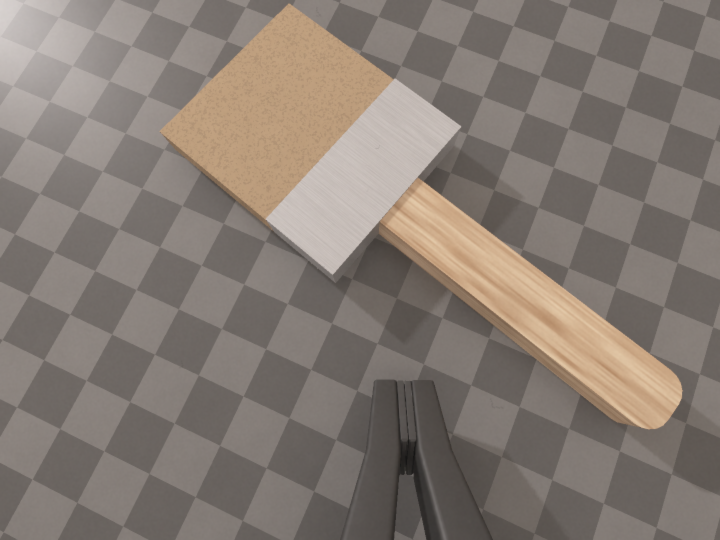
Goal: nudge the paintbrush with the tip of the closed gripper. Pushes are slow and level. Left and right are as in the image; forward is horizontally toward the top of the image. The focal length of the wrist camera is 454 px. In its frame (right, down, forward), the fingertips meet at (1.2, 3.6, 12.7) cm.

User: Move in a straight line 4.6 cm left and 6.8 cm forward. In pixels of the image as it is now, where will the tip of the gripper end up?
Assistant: (251, 170)

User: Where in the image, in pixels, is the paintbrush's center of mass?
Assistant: (378, 191)

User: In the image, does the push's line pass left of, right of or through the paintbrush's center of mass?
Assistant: Left of it

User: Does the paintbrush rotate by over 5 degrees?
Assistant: Yes
